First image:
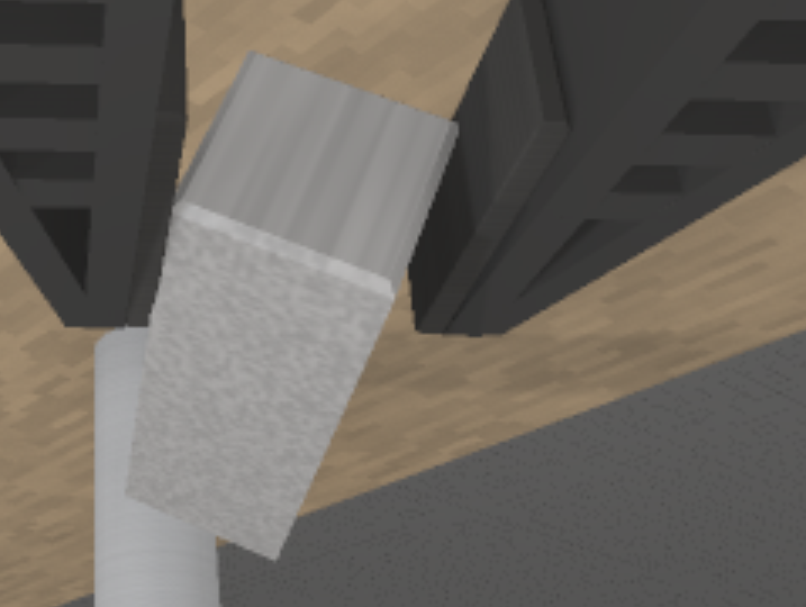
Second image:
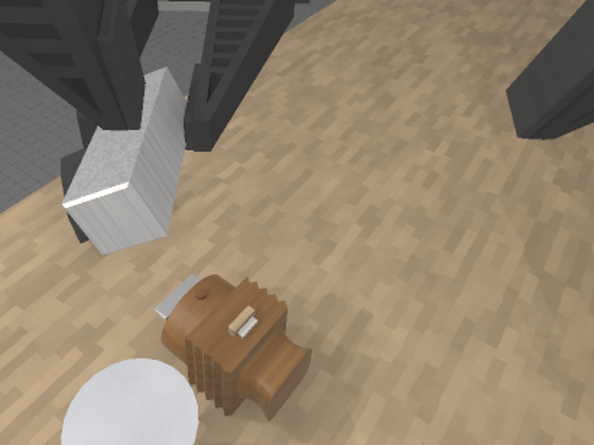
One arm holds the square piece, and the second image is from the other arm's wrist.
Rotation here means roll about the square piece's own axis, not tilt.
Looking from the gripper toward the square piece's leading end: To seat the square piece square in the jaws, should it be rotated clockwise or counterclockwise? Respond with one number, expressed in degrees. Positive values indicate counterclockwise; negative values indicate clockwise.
24
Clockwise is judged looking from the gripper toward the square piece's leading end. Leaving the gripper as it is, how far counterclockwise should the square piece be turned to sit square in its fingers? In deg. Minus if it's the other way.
24
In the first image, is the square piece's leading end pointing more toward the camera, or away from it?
away
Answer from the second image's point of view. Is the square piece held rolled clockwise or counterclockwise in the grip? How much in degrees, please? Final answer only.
counterclockwise, 24°
